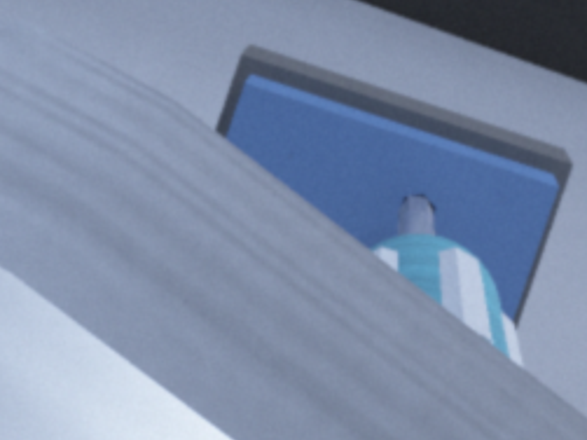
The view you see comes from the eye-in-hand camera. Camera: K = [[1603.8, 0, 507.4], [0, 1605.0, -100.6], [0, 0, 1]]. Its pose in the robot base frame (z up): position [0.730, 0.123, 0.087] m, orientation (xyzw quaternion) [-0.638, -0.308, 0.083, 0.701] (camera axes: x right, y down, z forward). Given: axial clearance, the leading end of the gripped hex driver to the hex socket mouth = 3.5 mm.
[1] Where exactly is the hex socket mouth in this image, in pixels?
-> (416, 211)
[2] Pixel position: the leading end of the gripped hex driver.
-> (415, 211)
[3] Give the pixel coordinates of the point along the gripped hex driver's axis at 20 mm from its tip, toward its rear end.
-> (416, 245)
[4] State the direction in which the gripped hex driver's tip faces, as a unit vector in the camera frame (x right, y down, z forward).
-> [-0.06, -0.03, 1.00]
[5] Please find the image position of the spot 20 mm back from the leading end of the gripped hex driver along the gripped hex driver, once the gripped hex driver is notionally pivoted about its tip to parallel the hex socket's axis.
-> (416, 245)
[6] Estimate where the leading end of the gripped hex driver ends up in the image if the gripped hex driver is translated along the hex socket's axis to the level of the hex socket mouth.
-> (415, 205)
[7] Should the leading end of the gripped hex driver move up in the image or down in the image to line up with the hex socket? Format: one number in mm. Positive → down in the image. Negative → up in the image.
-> +0.9
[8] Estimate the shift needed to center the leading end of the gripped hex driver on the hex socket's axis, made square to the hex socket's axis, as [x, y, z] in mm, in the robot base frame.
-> [0.3, 0.3, -0.8]
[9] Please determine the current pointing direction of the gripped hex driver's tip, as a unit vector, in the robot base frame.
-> [-0.59, 0.81, 0.00]
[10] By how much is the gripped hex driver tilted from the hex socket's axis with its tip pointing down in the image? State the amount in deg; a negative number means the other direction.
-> 0
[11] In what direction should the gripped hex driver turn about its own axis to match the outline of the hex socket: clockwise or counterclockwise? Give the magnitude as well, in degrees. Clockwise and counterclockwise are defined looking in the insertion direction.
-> 19° counterclockwise
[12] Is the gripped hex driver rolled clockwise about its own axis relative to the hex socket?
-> Yes
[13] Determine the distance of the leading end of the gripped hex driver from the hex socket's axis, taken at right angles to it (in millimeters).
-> 0.9
